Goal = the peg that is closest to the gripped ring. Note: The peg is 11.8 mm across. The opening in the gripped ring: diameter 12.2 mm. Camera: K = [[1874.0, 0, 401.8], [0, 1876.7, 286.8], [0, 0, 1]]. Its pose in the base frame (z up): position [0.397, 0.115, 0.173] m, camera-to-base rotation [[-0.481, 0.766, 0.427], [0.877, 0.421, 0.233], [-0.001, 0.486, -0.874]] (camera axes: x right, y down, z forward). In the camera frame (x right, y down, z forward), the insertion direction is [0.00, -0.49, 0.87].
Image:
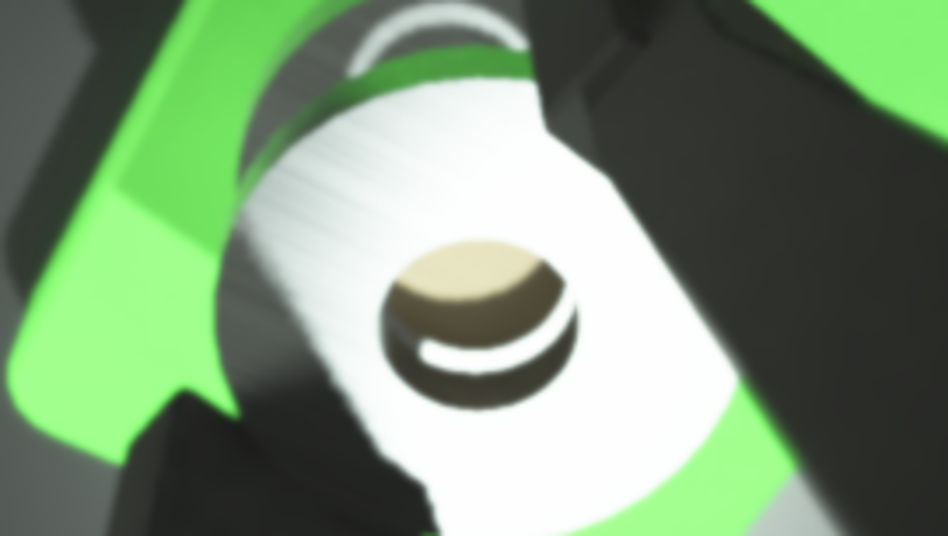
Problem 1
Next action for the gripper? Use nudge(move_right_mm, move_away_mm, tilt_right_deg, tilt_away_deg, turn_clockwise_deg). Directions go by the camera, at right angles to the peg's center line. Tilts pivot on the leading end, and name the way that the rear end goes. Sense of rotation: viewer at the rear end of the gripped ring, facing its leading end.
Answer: nudge(0.0, 0.0, 0, 0, 0)

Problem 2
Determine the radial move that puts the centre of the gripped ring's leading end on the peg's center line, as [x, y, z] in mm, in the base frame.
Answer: [0.0, 0.0, 0.0]

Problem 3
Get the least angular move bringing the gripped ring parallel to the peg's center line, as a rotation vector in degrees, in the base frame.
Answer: [0, 0, 0]

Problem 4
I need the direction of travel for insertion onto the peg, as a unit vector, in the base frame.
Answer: [0.00, 0.00, -1.00]
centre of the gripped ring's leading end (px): (476, 284)
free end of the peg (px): (476, 272)
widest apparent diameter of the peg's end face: 190 px
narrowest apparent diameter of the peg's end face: 165 px
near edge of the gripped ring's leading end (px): (459, 45)
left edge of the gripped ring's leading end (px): (221, 301)
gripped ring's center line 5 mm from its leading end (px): (478, 325)
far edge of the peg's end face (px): (481, 354)
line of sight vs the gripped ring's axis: 29.3 degrees
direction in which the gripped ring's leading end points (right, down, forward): [0.00, -0.49, 0.87]
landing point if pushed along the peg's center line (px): (475, 273)
